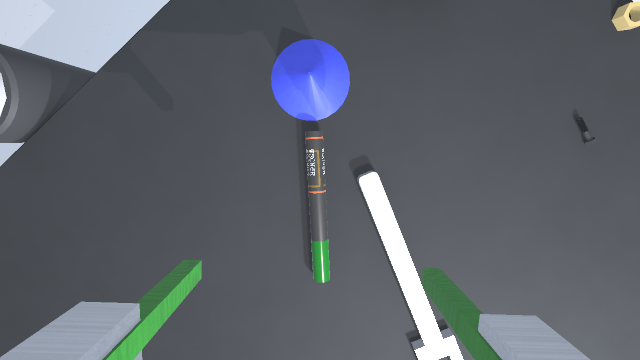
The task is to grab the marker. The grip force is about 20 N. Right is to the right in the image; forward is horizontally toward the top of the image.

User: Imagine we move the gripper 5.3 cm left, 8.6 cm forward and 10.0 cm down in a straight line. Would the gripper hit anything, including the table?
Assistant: No
